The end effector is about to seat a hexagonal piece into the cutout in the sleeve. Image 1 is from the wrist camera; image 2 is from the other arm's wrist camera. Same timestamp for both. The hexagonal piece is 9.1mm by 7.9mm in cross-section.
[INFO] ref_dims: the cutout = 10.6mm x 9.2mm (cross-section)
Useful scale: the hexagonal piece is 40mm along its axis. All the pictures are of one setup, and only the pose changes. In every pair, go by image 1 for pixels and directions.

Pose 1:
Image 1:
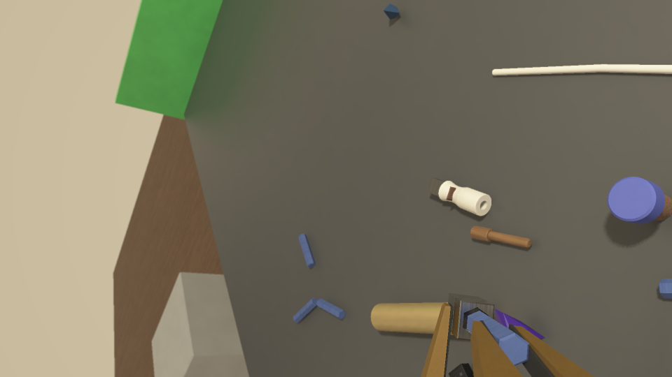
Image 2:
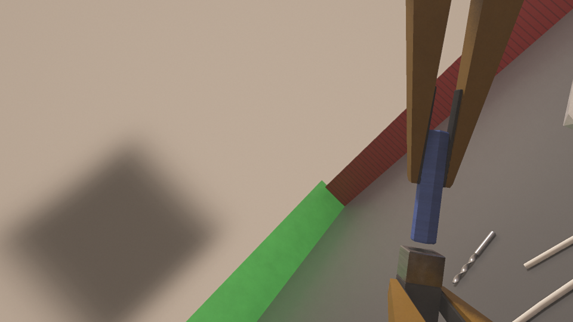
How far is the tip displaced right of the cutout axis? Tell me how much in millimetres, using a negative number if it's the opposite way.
0.0
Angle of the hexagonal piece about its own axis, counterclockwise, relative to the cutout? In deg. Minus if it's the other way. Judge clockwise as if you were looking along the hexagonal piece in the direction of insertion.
0
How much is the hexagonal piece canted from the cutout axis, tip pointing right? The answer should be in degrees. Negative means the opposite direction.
0
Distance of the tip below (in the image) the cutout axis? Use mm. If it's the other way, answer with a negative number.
0.0
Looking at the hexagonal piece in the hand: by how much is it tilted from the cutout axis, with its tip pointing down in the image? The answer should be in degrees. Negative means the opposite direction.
0
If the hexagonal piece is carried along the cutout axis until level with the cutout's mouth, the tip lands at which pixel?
[476, 321]
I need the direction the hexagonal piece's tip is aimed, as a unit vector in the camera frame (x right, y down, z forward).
[0.06, 0.11, 0.99]

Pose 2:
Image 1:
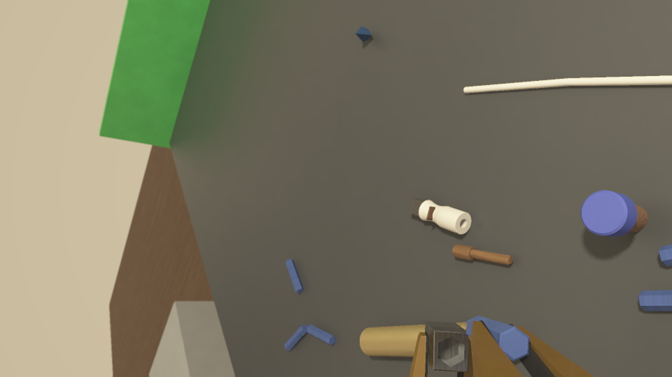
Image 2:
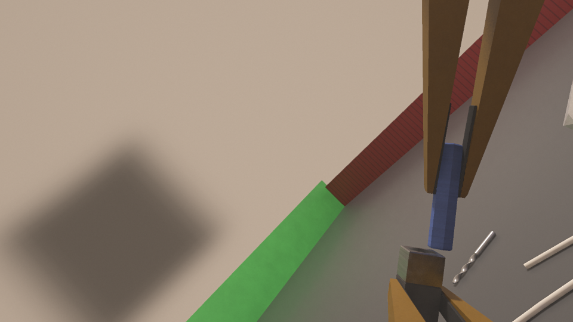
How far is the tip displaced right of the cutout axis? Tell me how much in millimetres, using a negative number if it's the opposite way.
9.4
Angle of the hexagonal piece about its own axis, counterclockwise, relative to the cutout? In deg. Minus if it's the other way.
-4
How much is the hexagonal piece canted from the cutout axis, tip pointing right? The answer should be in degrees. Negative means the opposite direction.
-1
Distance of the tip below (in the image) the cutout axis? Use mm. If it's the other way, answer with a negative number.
-8.1
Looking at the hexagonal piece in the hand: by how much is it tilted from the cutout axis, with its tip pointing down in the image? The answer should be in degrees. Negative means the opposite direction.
3
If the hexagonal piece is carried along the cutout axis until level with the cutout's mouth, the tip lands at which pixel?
[477, 328]
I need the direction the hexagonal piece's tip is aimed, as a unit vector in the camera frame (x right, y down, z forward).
[0.05, 0.19, 0.98]

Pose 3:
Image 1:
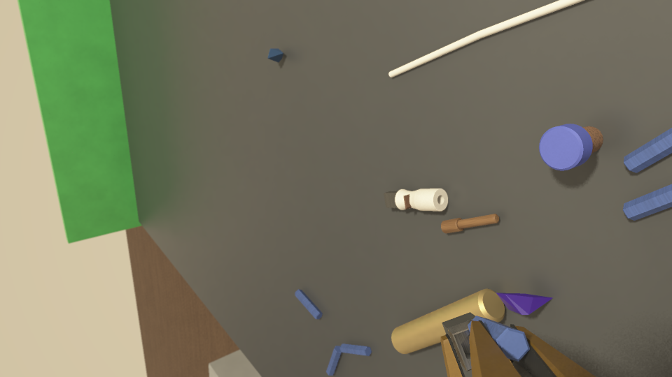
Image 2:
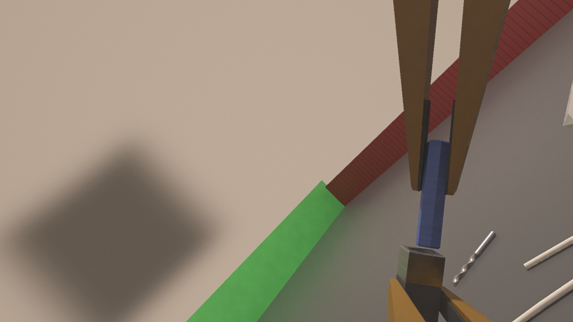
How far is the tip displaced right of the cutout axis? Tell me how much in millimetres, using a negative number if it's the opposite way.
1.4
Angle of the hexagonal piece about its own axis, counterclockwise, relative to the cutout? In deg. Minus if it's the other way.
-5
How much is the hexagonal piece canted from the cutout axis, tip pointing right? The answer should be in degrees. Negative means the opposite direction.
1
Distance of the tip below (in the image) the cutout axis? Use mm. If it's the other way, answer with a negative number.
-6.7
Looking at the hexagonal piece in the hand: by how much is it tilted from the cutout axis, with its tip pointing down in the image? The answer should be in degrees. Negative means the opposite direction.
5
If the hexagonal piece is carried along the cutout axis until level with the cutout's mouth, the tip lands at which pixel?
[479, 327]
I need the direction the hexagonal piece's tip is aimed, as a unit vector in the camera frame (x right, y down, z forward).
[0.08, 0.18, 0.98]

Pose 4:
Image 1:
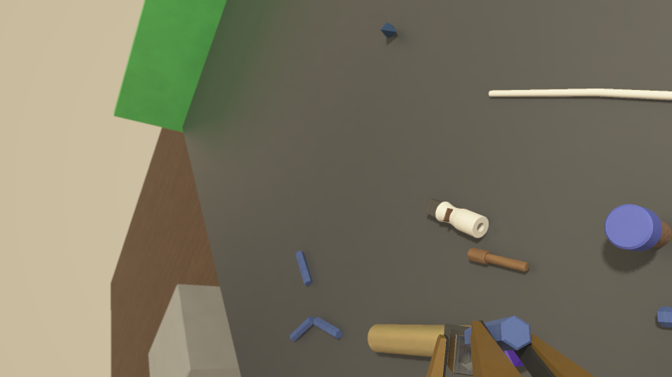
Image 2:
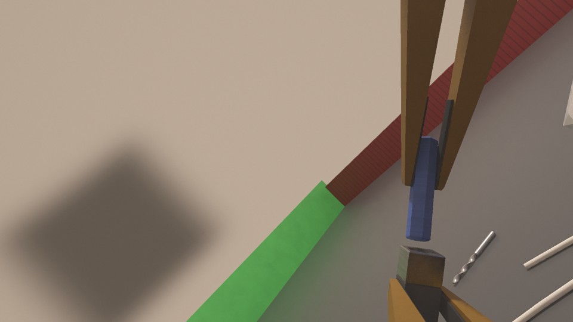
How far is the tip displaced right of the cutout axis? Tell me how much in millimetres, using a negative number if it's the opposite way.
0.8
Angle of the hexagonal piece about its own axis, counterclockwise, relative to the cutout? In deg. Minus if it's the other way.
3
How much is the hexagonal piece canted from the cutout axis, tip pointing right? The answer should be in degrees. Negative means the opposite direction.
-3
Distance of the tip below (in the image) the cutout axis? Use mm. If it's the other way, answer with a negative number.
-6.8
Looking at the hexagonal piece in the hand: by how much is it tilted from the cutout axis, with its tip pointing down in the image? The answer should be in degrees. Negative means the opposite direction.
13
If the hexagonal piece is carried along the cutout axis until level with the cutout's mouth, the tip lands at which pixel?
[473, 336]
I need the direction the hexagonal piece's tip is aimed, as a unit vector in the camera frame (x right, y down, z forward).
[0.00, 0.34, 0.94]

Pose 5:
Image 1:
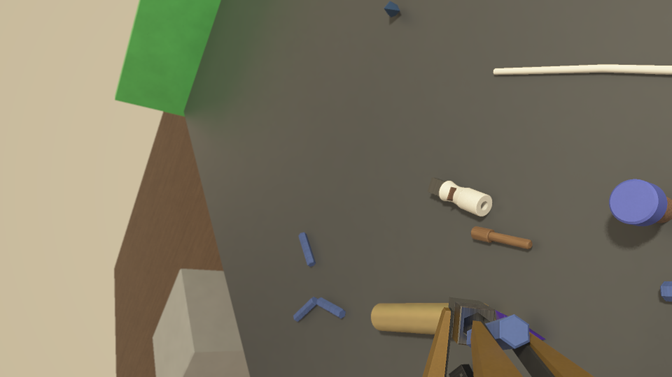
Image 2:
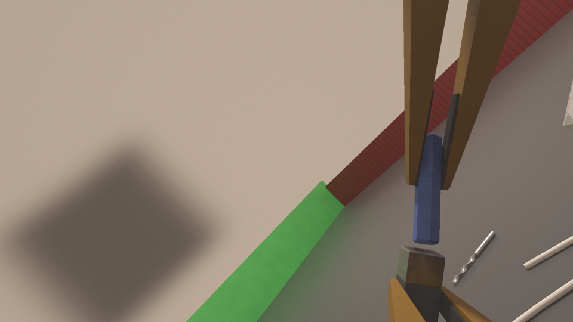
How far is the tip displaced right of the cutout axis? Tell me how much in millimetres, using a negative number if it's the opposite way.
-0.4
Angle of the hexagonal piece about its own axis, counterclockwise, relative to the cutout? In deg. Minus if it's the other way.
0
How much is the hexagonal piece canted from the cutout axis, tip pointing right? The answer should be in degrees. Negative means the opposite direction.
-2
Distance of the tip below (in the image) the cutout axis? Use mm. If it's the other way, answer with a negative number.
3.6
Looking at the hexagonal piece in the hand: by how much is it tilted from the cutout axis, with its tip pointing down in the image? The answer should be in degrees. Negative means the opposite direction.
15
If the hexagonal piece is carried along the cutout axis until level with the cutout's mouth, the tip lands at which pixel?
[475, 337]
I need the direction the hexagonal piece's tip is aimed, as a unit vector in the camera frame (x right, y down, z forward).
[0.03, 0.36, 0.93]
